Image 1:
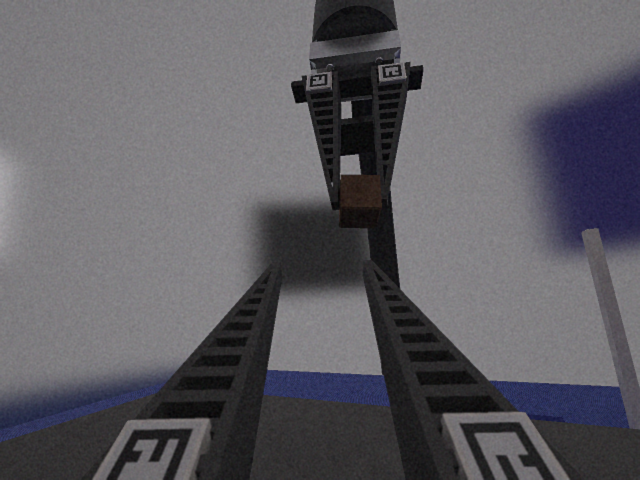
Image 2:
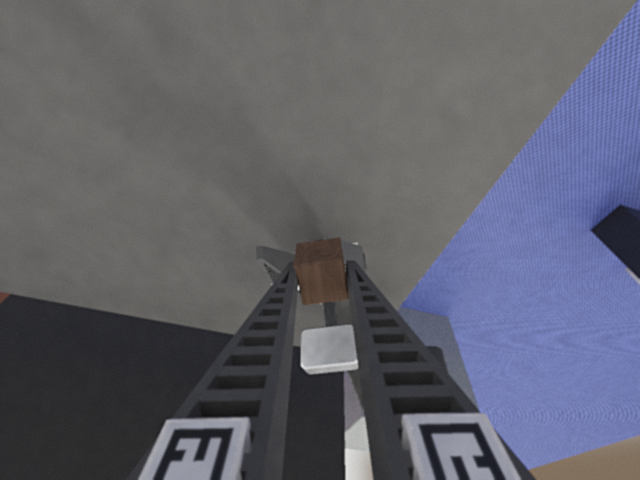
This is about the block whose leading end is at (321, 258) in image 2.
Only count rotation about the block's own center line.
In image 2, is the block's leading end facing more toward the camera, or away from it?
away
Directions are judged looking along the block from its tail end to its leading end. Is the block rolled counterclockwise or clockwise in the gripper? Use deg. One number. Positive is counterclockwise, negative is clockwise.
8
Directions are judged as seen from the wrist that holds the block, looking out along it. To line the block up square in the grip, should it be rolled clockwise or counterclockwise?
clockwise
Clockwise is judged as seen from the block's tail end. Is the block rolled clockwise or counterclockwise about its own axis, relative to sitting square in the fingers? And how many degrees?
8 degrees counterclockwise
